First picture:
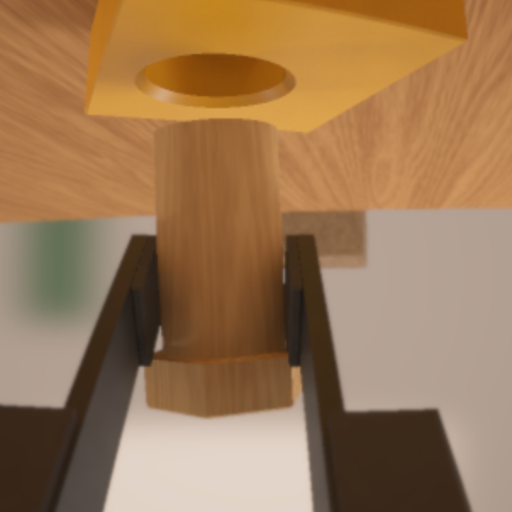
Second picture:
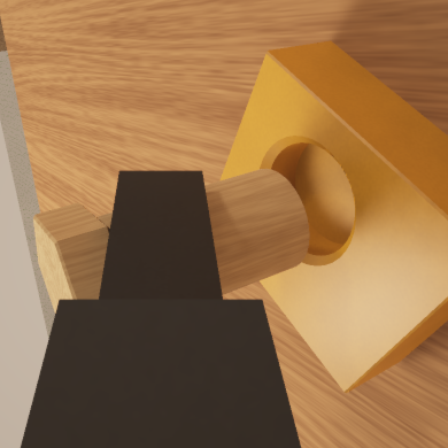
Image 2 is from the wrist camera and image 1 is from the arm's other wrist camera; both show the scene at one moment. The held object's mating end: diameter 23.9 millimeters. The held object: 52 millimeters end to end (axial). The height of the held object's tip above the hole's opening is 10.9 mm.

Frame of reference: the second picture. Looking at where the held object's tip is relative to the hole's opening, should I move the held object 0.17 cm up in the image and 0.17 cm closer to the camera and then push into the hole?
Not yet. That move goes the wrong way. Tilt the held object's tail end 4.5° closer to the camera, pivoting on its tip. Shift the held object 0.17 cm up in the image and 0.17 cm farther from the camera. Then slide it straight in.
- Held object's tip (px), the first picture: (214, 132)
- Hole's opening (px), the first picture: (215, 83)
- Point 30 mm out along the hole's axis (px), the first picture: (213, 231)
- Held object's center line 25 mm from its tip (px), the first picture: (220, 261)
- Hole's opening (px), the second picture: (301, 202)
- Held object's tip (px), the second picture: (273, 219)
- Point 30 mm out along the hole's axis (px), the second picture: (200, 236)
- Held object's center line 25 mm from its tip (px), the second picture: (179, 251)
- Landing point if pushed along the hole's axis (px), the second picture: (308, 207)
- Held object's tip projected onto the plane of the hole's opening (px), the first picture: (215, 79)
